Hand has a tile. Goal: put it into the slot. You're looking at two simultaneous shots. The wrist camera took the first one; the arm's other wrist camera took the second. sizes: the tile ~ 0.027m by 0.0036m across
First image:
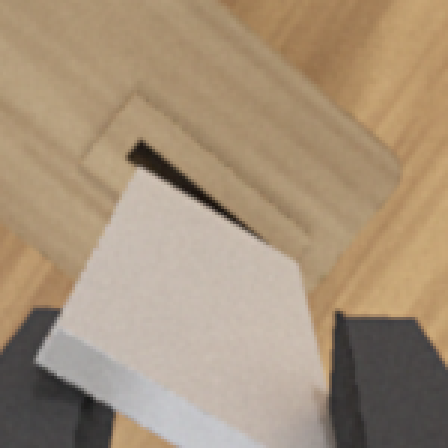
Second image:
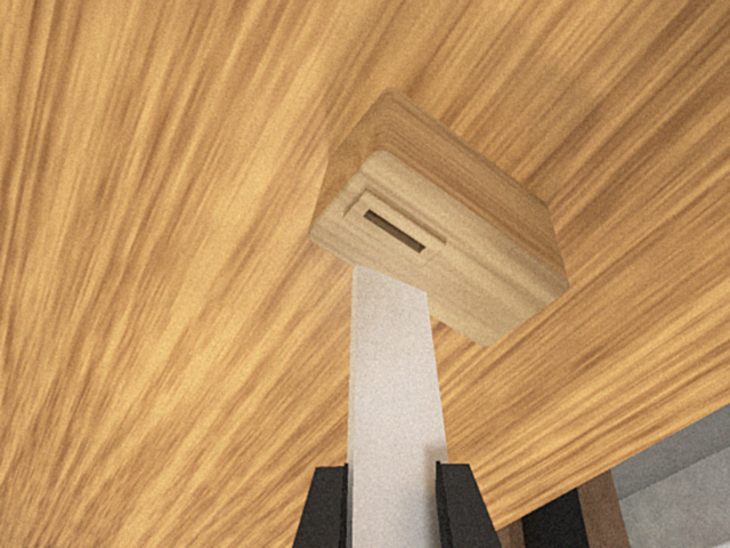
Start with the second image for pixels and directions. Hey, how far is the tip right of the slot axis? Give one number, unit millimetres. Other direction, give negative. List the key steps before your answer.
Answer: Tip at (389, 281), slot at (394, 231)
Gap along the axis ≈ 29.2 mm
Pushed straight in, it lands at (394, 231)
Its miss has a component of 0.4 px left
Scale that way ≈ 2.61 px/mm
Offset = 0.4 / 2.61 = 0.2 mm
=> -0.2

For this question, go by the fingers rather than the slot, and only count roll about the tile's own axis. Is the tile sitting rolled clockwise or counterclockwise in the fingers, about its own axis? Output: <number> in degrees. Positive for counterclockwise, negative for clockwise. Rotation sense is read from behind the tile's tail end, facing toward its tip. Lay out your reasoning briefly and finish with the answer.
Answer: Across its tip, its midline runs from (354, 266) to (423, 295)
Square in the fingers, that would run from (350, 282) to (429, 280)
So it's rolled about 30° clockwise
=> -30

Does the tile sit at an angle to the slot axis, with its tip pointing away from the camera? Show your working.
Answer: If it were straight, the tile would be seen about 41° from end-on
It's seen about 39° from end-on
Its tail end leans 41 - 39 = 2° towards the camera, so its tip points away from the camera
=> Yes

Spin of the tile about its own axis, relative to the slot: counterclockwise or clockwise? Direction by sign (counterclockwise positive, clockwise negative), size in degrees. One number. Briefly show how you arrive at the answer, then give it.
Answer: Across its tip, its midline runs from (354, 266) to (423, 295)
Matched to the slot, that would run from (358, 262) to (420, 298)
So it's rolled about 8° counterclockwise
=> 8

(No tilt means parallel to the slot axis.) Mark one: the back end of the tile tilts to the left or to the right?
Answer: right

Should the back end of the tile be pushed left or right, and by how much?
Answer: Left, 5°

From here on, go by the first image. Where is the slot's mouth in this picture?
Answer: (197, 201)

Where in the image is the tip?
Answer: (212, 225)

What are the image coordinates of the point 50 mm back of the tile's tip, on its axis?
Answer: (206, 297)

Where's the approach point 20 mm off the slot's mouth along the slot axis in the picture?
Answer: (206, 216)

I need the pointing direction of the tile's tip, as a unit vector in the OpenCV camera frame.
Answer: [0.03, -0.27, 0.96]

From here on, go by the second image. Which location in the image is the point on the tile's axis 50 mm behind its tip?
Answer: (396, 396)

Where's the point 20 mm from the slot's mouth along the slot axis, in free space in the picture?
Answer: (391, 264)

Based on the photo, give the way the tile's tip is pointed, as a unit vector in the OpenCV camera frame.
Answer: [0.00, -0.62, 0.78]

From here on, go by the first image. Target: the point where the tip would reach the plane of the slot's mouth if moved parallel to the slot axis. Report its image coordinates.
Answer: (198, 201)

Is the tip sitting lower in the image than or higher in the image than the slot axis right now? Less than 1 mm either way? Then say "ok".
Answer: ok

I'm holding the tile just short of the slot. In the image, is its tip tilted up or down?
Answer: Up

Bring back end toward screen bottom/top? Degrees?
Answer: Toward screen top, 2°
